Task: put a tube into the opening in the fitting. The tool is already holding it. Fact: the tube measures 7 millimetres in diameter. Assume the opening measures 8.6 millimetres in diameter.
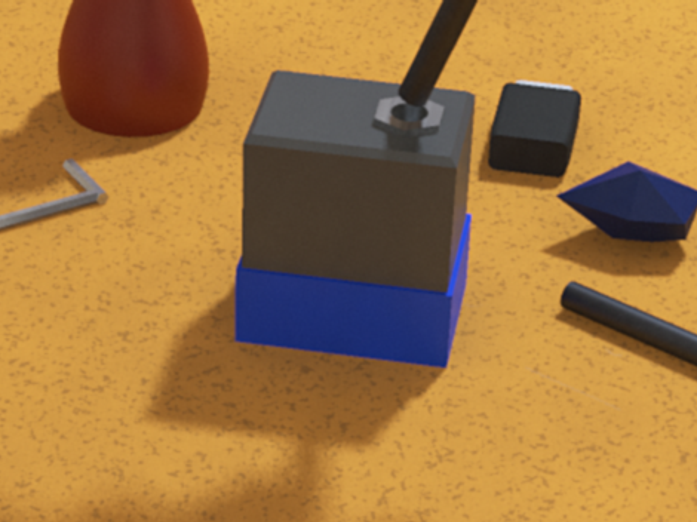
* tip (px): (412, 96)
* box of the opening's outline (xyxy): [390, 102, 428, 121]
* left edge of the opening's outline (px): (390, 111)
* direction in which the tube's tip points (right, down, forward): [-0.36, 0.68, 0.64]
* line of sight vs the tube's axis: 58 degrees
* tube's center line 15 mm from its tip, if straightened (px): (415, 36)
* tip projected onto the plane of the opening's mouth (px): (411, 112)

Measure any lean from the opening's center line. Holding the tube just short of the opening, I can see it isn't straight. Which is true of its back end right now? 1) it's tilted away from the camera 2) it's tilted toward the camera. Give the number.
2

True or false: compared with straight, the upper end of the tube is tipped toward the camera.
True

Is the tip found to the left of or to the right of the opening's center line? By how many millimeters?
0 mm

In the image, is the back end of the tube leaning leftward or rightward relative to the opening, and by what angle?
Rightward, 20°

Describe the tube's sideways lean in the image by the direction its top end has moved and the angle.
Right, 20°
